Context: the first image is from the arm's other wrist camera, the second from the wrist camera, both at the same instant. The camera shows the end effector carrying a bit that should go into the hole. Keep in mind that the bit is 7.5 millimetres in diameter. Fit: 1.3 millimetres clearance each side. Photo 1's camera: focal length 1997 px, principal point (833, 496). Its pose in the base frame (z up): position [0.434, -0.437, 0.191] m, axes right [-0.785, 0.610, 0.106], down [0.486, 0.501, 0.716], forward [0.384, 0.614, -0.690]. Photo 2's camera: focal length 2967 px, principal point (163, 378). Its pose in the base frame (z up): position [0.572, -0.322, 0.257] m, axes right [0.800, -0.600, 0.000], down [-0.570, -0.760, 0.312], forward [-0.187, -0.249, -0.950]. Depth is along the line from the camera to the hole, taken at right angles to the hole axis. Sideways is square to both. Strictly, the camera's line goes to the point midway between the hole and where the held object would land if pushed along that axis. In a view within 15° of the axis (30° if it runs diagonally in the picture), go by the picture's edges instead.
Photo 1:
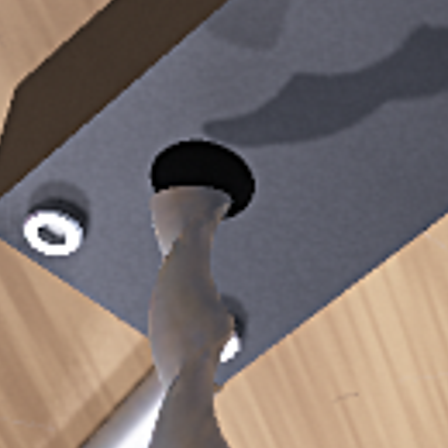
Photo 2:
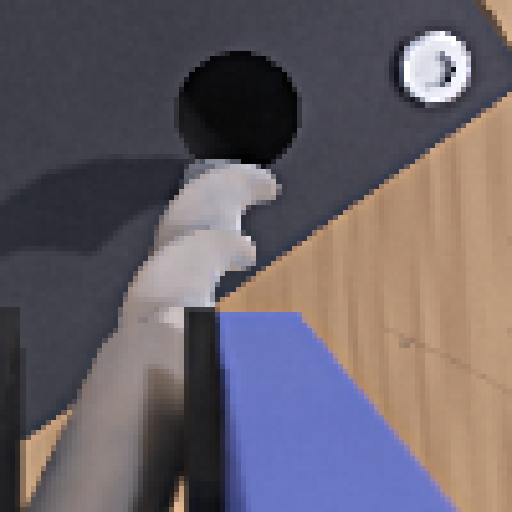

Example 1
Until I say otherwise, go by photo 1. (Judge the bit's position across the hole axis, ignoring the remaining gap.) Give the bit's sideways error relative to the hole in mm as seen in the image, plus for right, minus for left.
-0.7 mm

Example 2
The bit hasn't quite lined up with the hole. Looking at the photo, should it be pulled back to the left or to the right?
It should be pulled back to the right.

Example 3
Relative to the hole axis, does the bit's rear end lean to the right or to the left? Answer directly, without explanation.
Right

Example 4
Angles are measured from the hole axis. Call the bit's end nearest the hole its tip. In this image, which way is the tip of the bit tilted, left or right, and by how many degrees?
Left, 6 degrees

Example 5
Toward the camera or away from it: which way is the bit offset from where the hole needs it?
Toward

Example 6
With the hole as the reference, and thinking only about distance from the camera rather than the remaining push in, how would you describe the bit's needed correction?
Further from the camera
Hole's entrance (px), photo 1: (202, 181)
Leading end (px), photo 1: (191, 200)
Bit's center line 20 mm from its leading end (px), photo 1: (192, 335)
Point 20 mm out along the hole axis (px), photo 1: (178, 311)
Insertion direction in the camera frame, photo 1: [-0.11, -0.72, 0.69]
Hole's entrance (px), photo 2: (237, 112)
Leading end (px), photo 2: (231, 181)
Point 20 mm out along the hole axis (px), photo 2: (244, 174)
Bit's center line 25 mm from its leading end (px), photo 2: (196, 268)
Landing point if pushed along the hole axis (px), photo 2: (229, 157)
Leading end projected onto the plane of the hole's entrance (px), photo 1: (200, 150)
